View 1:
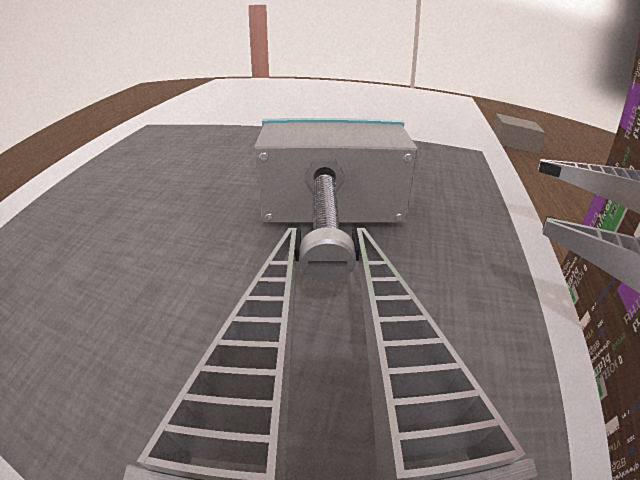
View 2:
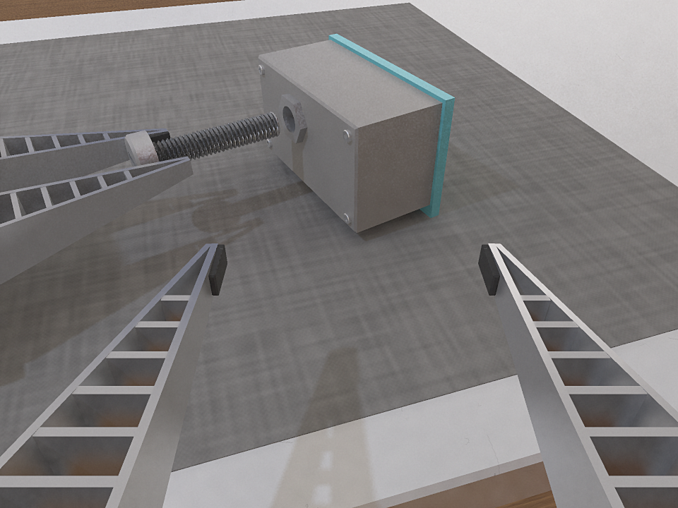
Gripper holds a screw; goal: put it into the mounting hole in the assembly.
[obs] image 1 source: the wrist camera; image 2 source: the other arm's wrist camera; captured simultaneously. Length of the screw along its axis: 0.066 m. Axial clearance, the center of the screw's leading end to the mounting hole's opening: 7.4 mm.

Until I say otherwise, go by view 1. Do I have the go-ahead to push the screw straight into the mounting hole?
Yes. It's lined up and straight, so push it straight in.
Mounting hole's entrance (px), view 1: (324, 177)
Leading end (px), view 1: (324, 183)
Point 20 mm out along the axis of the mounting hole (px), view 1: (325, 194)
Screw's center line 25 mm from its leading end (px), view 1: (325, 207)
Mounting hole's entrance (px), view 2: (288, 119)
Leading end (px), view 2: (274, 123)
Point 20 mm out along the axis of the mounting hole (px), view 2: (250, 130)
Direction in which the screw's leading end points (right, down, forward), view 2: [0.86, -0.34, 0.39]
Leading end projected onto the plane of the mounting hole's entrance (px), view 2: (288, 120)
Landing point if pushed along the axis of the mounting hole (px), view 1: (324, 177)

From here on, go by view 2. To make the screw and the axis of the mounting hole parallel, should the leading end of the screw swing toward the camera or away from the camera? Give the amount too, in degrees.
0 degrees
